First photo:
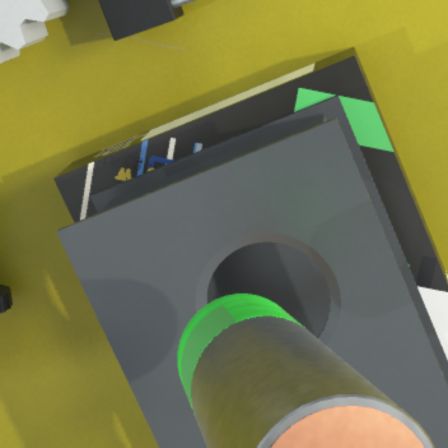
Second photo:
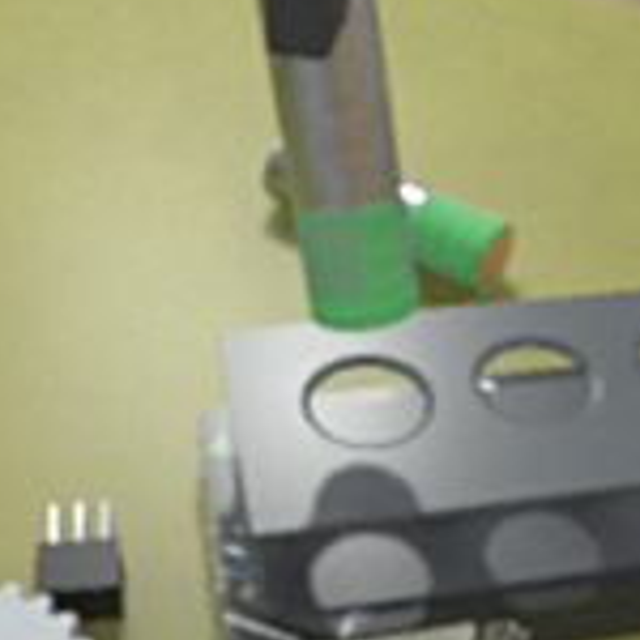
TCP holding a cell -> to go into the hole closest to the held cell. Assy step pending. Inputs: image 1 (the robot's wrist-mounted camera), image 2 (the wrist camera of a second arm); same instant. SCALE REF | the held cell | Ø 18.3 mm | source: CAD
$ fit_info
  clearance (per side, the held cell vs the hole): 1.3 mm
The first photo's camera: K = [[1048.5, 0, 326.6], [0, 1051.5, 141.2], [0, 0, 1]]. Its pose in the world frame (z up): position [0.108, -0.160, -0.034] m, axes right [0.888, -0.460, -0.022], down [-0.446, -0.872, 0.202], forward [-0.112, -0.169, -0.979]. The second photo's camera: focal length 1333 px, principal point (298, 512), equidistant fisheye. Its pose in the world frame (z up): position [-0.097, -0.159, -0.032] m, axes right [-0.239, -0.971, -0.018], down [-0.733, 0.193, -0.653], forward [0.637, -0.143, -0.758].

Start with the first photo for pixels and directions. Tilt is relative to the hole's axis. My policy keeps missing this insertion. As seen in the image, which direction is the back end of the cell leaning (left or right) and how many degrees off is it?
Right, 10.8 degrees

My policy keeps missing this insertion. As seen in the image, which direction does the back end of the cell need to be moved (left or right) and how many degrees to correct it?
Left, 10.8 degrees

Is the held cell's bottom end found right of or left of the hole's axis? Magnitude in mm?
2 mm left

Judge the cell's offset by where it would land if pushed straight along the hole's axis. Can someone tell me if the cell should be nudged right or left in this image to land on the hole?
It should be nudged right.

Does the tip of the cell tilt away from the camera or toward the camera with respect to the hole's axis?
Away
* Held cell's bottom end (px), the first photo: (240, 356)
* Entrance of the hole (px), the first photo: (268, 303)
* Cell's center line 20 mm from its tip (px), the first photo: (261, 386)
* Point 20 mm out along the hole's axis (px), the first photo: (257, 351)
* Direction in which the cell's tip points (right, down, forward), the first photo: [-0.22, 0.01, 0.98]
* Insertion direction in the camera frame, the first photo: [0.02, -0.20, 0.98]
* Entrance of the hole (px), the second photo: (368, 399)
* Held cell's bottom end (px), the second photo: (365, 310)
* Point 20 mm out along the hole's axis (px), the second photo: (370, 315)
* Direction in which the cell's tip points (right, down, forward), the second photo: [0.16, 0.83, 0.53]
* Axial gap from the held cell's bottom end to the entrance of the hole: 23 mm
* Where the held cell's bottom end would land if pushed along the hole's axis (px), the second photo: (362, 408)
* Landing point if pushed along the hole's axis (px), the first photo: (254, 300)
